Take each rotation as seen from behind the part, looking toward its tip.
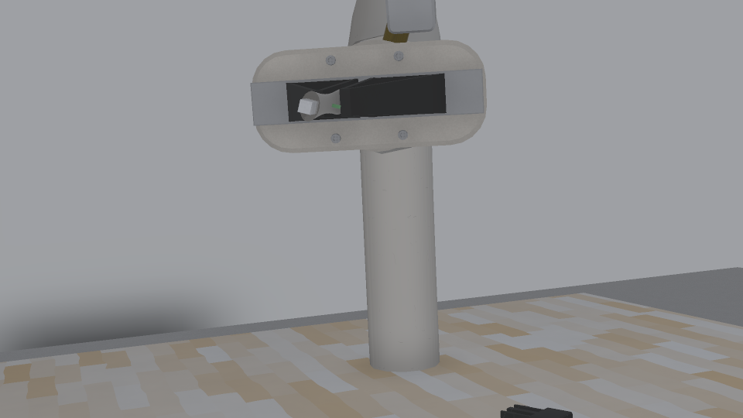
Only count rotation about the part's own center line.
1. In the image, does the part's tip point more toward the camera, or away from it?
toward

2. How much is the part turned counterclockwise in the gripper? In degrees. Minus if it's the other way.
17
